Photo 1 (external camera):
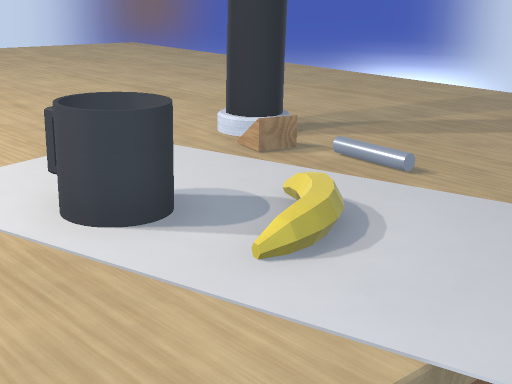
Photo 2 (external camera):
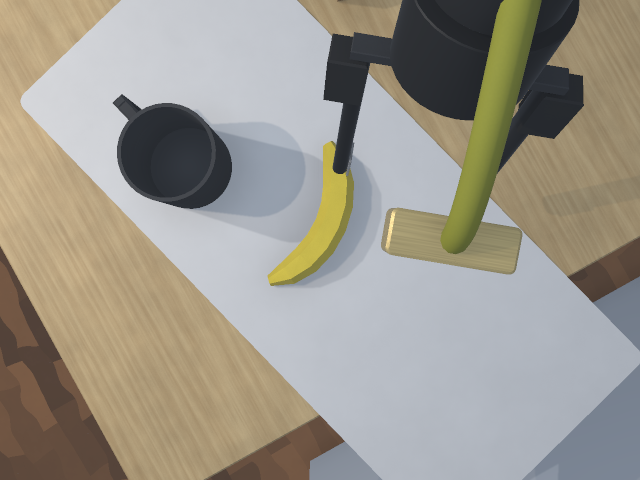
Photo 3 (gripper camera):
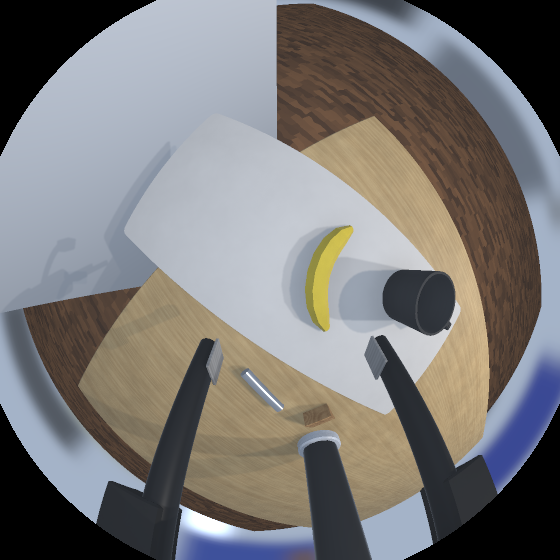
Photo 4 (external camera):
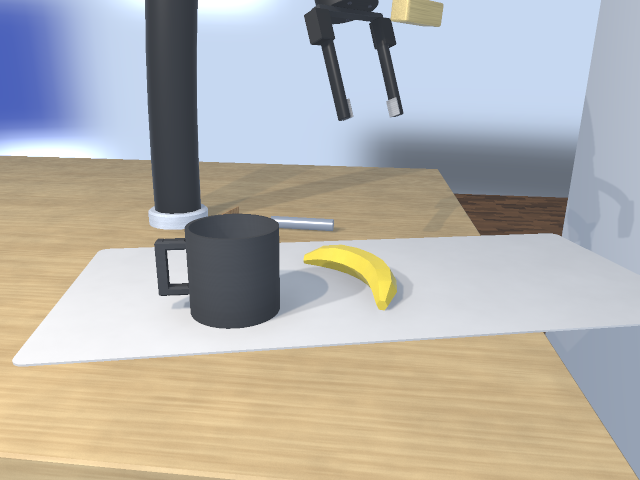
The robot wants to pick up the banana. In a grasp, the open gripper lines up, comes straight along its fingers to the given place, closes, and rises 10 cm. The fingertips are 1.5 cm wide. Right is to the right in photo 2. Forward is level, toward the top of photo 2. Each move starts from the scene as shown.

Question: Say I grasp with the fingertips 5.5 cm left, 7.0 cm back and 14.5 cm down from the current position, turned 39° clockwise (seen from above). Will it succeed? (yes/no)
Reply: no

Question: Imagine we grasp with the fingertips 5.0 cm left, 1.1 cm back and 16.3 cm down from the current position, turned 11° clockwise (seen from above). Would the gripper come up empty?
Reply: No.

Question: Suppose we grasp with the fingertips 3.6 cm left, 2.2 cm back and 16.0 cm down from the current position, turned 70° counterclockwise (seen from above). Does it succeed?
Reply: No

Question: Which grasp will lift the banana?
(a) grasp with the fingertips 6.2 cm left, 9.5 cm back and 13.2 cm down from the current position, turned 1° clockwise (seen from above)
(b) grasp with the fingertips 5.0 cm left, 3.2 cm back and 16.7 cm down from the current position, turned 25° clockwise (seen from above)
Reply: (b)

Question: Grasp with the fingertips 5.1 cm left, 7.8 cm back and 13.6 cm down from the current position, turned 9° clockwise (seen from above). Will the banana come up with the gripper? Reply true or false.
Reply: false

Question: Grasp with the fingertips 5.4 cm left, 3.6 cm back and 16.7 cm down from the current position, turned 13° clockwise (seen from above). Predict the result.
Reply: It's held firmly, and lifts cleanly.

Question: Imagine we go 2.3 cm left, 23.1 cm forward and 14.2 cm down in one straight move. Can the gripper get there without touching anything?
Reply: Yes

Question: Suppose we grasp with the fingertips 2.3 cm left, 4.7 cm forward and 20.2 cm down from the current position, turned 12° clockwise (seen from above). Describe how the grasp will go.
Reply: A finger hits the table on the way in.

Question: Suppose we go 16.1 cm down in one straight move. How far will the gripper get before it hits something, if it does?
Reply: About 14.6 cm

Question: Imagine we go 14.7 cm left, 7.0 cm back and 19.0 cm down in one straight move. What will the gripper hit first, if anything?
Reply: The banana
